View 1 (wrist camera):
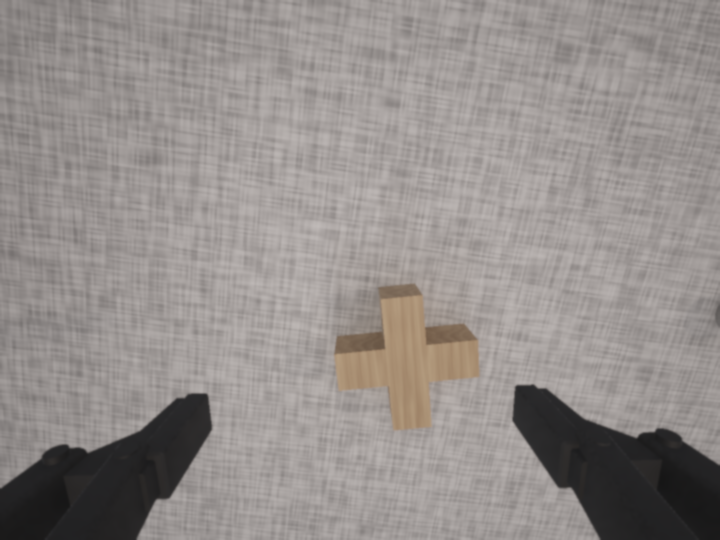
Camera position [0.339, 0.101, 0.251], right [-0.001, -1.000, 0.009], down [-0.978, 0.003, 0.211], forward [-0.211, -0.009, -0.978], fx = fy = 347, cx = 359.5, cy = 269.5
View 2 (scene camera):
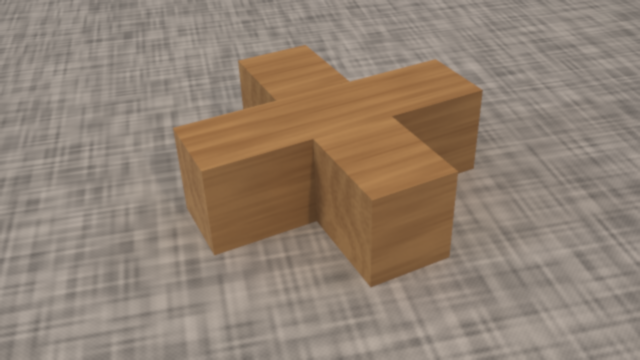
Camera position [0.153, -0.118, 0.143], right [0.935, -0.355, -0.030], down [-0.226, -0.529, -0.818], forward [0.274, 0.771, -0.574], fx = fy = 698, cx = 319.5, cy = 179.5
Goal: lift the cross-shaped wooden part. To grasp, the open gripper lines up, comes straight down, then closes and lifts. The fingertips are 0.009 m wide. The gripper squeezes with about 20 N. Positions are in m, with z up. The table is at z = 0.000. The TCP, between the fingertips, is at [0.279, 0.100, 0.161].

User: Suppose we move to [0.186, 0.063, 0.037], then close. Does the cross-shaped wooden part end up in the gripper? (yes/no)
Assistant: no

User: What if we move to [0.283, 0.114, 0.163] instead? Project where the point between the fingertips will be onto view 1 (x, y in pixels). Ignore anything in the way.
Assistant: [311, 398]

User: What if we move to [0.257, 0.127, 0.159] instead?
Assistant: [273, 465]

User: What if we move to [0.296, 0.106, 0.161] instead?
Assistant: [341, 353]

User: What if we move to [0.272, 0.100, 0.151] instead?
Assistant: [361, 407]
